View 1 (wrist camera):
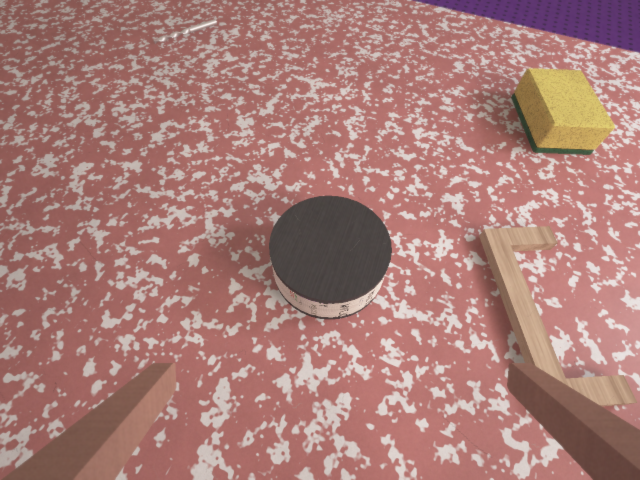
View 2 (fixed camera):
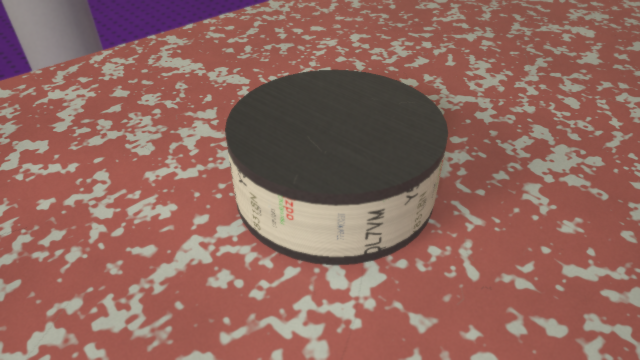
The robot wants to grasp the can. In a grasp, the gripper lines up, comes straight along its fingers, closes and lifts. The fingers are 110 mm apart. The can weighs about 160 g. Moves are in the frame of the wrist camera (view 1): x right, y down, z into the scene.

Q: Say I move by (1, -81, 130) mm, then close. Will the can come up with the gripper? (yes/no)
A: no
